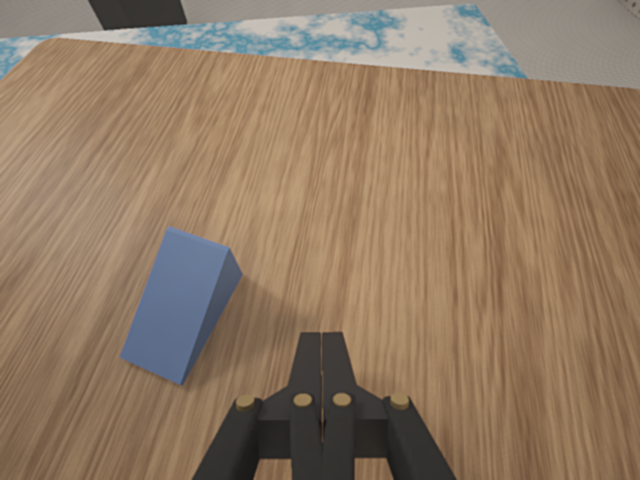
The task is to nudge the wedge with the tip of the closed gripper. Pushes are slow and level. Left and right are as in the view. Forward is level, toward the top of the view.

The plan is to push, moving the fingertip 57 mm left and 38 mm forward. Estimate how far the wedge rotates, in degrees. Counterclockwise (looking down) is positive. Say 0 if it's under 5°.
28

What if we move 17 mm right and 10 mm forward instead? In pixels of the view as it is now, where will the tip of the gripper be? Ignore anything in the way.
(362, 320)

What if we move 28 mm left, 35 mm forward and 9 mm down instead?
(261, 273)

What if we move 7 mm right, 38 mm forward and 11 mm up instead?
(339, 247)
